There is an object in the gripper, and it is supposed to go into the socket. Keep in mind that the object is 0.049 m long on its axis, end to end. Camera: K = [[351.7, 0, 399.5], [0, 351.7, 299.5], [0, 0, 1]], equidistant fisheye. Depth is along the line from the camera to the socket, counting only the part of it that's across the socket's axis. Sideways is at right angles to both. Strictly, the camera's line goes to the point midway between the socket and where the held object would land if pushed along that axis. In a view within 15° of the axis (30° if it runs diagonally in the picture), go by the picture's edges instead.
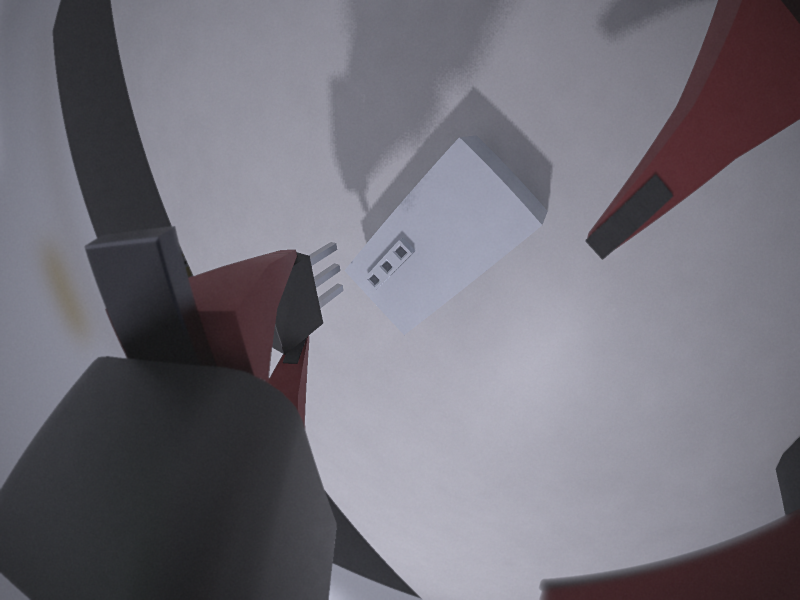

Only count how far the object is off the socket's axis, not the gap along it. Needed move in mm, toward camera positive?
18.4 mm
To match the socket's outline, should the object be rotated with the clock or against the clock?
with
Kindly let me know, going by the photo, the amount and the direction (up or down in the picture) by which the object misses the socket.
Up, 13.8 mm
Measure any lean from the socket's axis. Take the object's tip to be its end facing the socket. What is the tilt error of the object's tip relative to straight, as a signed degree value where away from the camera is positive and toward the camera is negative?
-7°
